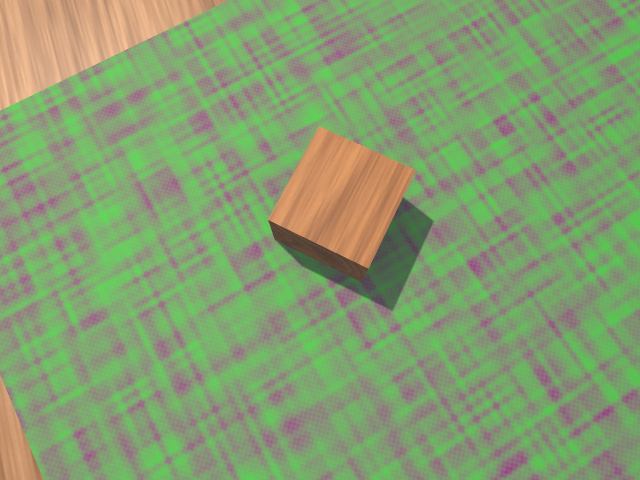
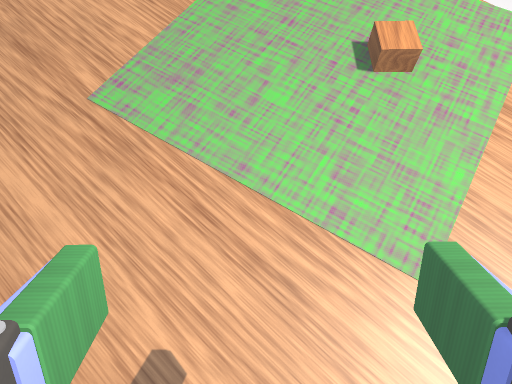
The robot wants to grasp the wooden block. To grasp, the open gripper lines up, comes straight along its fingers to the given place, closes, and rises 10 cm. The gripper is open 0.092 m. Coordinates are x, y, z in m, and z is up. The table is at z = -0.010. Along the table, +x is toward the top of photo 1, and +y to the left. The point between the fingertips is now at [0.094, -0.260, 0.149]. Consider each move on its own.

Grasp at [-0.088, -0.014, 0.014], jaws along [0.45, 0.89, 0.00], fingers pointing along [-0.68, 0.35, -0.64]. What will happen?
It's held firmly, and lifts cleanly.

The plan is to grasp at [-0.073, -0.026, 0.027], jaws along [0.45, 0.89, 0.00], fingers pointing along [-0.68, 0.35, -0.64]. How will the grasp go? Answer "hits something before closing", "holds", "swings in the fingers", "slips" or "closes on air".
closes on air

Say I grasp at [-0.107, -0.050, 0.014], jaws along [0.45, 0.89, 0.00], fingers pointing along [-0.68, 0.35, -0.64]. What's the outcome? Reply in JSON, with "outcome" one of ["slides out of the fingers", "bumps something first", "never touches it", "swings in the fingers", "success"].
{"outcome": "bumps something first"}
